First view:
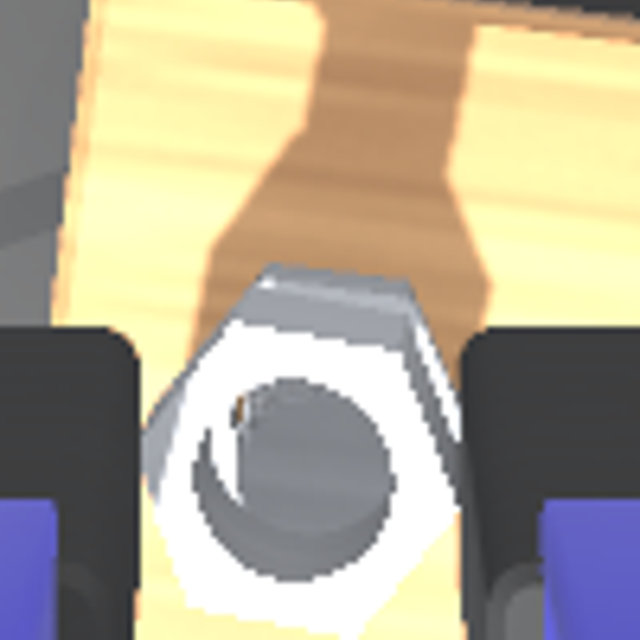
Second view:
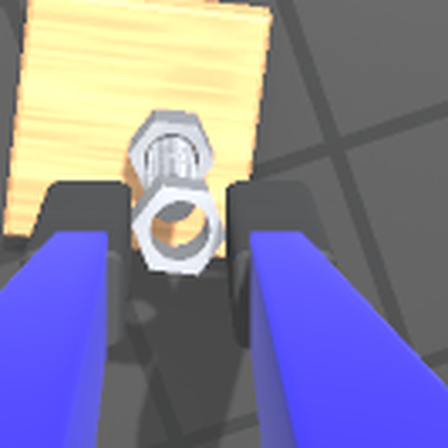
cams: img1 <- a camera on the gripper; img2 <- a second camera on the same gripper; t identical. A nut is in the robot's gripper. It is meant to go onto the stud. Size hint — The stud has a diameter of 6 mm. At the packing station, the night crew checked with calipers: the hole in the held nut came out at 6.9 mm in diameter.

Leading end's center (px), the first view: (308, 434)
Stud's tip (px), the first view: (318, 477)
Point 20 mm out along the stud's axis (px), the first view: (310, 599)
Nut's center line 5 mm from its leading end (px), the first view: (294, 479)
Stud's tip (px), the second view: (172, 200)
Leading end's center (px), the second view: (175, 216)
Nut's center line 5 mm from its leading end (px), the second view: (179, 230)
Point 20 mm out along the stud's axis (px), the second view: (175, 284)
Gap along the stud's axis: 1 mm
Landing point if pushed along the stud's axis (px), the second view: (175, 212)
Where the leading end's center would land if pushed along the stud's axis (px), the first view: (308, 429)
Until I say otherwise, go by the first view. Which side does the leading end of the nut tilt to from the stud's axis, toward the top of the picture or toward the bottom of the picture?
Up
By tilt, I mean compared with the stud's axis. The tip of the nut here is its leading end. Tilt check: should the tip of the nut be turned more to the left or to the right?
left
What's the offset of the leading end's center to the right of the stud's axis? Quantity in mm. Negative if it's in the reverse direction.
0
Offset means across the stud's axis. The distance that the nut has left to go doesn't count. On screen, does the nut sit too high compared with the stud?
Yes
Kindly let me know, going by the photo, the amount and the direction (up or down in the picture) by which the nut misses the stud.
Up, 2 mm
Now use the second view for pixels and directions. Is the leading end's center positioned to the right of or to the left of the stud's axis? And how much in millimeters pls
0 mm
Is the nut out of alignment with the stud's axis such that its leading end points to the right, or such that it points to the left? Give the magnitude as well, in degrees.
5 degrees left
